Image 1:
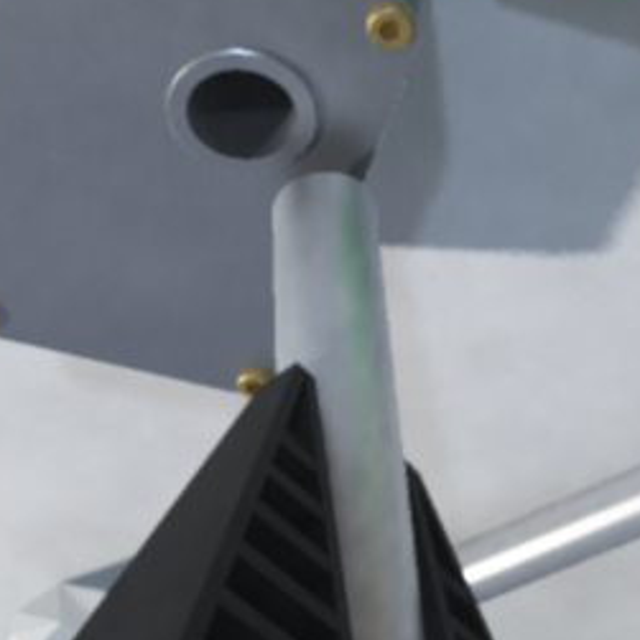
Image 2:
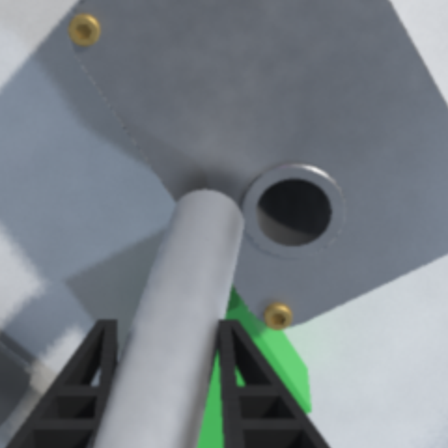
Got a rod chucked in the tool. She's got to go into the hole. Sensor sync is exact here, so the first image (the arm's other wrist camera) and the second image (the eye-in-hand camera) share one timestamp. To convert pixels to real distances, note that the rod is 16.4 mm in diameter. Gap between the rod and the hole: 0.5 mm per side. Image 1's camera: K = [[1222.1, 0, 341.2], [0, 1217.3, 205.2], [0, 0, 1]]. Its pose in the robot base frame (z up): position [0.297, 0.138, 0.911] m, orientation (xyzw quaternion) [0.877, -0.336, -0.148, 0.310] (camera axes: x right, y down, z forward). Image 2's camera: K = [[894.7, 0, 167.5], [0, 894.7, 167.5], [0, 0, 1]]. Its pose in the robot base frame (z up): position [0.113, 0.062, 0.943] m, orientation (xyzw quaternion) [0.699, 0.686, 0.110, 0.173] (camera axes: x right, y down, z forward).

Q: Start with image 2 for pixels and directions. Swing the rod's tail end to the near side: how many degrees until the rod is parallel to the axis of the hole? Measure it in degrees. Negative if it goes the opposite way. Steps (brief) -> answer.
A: Leading end at (207, 221)
50 mm back along its center line: (167, 361)
If it were straight, that would be at (195, 350)
The difference has a component of 12.9 px to the far side
At about 4.78 px/mm, that's 12.9 / 4.78 = 2.7 mm
Its tail end leans asin(2.7 / 50) = 3° that way, so its leading end points to the near side
So: 3

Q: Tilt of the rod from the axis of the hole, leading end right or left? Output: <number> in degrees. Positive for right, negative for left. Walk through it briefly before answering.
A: Leading end at (207, 221)
50 mm back along its center line: (167, 361)
If it were straight, that would be at (195, 350)
The difference has a component of 28.2 px left
At about 5.69 px/mm, that's 28.2 / 5.69 = 5.0 mm
Its tail end leans asin(5.0 / 50) = 6° that way, so its leading end points right
So: 6

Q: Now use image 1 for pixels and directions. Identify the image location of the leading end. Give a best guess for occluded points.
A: (324, 210)

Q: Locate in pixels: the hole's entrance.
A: (241, 115)

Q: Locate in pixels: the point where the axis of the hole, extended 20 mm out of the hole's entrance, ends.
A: (225, 197)

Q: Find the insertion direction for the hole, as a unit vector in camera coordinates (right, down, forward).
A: [0.05, -0.64, 0.76]

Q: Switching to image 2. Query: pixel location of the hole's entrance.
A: (293, 212)

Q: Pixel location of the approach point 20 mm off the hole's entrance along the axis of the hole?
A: (297, 255)

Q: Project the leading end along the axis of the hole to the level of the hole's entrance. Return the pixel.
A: (208, 211)

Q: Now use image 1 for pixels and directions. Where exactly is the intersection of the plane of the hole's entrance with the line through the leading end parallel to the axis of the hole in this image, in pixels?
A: (326, 189)
